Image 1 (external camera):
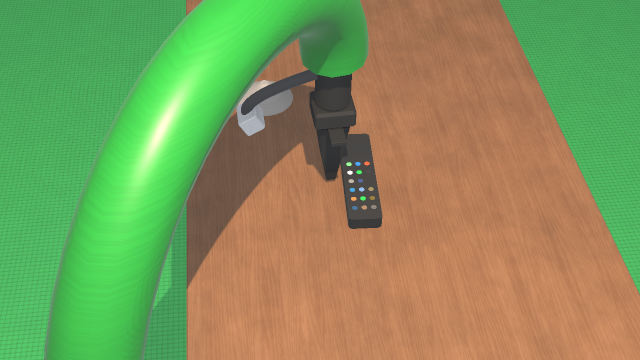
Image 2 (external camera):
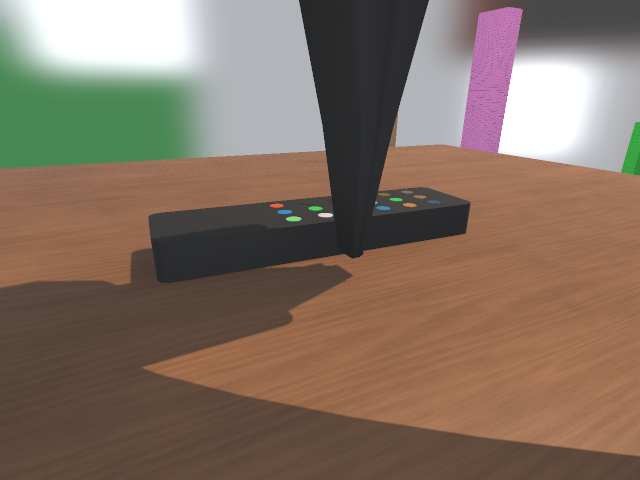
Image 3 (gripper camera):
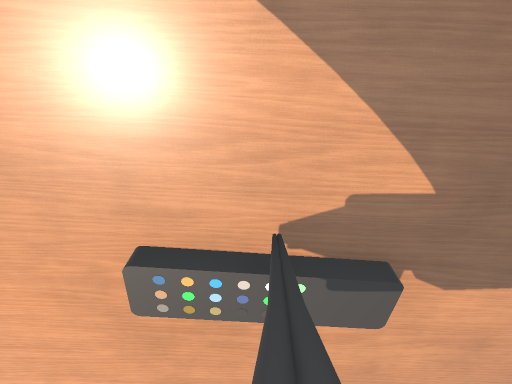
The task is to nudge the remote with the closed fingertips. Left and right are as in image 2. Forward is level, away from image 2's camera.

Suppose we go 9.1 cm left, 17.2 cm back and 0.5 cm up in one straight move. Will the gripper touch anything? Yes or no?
No
